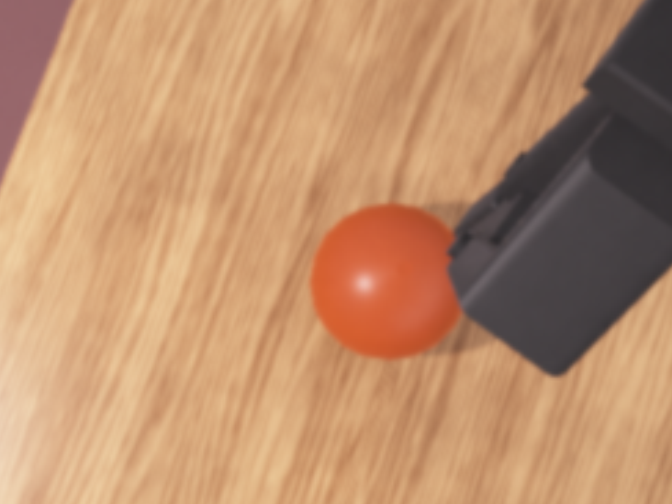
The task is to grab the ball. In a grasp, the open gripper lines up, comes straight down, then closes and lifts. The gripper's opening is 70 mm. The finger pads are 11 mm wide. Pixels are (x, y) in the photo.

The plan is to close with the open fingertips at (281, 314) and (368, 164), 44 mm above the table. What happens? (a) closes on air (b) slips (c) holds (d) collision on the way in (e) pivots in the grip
b
